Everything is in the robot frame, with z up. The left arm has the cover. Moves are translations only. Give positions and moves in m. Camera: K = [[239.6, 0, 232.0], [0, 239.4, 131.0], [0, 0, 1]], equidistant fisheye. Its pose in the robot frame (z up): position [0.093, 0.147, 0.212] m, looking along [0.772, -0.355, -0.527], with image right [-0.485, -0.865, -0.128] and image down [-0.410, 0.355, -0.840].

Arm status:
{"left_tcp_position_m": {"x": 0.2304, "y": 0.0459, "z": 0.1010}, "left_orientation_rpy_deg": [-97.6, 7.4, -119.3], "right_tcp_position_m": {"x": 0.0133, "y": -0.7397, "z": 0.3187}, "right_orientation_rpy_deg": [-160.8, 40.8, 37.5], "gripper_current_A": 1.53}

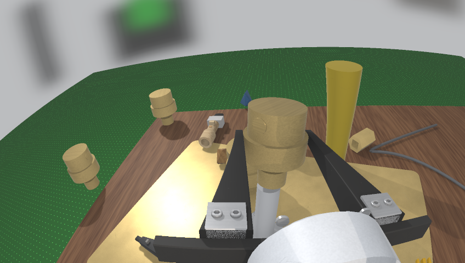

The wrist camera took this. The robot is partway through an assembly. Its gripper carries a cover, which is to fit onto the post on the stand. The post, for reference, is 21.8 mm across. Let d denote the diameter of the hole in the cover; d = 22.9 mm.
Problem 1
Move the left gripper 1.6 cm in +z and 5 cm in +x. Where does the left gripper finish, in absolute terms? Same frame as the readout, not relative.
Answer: {"x": 0.2804, "y": 0.0459, "z": 0.1170}
